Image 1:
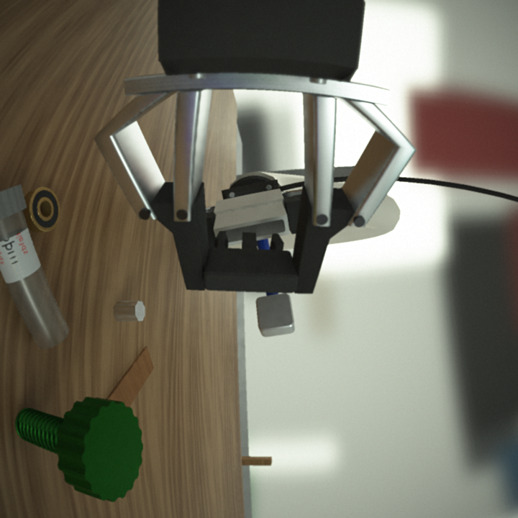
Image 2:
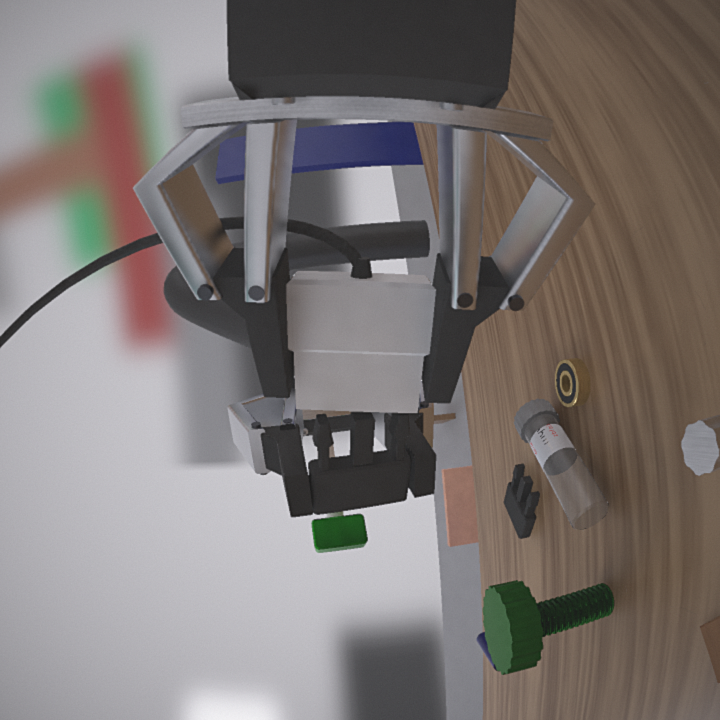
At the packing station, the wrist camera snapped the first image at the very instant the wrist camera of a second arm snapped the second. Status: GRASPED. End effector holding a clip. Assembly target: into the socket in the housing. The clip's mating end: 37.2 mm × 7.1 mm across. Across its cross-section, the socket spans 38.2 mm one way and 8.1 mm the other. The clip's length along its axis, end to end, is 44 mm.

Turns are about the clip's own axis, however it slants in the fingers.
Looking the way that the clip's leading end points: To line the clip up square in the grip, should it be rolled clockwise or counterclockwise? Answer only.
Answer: counterclockwise
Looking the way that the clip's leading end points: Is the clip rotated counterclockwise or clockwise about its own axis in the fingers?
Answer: clockwise
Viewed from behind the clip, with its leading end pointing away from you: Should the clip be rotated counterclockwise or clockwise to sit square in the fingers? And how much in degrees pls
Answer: counterclockwise, 2 deg
